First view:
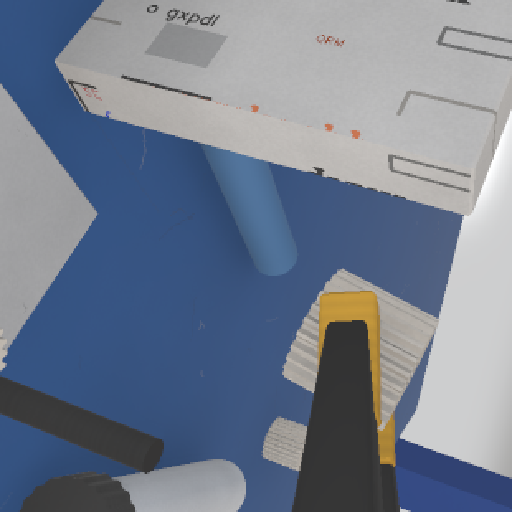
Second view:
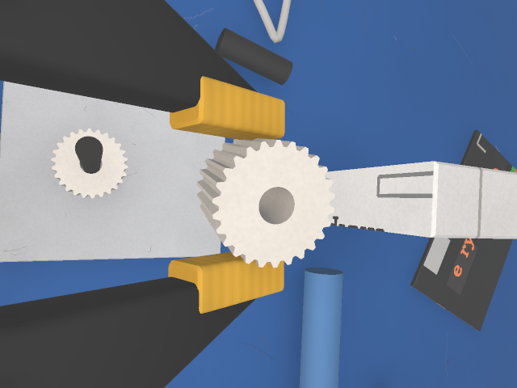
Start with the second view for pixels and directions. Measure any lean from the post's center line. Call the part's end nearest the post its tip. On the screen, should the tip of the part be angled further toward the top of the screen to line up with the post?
No
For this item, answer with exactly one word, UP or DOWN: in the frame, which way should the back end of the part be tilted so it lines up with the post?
UP
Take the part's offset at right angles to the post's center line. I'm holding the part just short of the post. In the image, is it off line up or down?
down
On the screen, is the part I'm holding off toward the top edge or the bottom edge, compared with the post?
bottom
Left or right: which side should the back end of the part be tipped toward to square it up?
Right
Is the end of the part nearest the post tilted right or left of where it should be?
right
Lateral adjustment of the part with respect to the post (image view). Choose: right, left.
Left
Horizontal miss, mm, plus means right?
29.0 mm
